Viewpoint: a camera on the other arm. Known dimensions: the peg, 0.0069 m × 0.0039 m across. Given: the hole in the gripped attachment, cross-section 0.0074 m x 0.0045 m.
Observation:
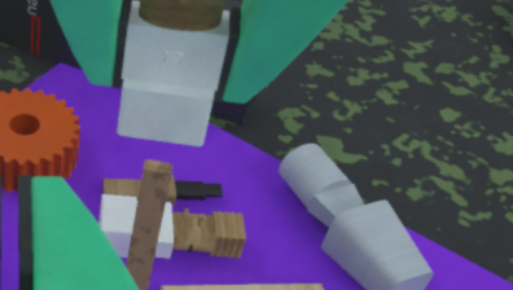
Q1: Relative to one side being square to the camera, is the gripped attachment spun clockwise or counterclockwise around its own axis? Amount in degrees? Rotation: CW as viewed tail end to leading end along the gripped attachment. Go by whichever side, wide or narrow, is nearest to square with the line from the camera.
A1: counterclockwise, 2 degrees
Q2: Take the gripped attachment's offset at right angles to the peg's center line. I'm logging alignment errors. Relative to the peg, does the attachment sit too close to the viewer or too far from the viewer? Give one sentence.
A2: It sits too close to the viewer.
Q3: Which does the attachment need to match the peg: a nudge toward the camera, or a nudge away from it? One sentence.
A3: It needs a nudge away from the camera.
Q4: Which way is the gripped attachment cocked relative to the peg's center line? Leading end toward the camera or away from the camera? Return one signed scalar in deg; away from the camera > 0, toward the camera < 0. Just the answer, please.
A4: 5
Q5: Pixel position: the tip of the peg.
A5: (158,163)
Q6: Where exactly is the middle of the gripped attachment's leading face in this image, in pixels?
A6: (161,119)
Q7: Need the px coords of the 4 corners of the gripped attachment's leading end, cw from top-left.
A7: (123,92), (204,103), (203,148), (116,135)
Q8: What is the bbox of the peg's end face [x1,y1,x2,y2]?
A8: [147, 159, 169, 167]
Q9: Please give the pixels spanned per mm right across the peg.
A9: 4.2
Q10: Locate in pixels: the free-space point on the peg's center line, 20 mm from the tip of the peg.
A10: (172,94)
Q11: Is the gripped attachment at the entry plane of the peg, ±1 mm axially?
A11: no
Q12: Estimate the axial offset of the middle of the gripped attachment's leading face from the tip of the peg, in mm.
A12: 16.7 mm
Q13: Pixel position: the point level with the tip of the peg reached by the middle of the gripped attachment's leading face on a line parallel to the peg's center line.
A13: (150,176)
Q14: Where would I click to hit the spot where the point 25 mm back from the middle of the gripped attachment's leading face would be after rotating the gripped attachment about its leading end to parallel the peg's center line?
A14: (180,19)
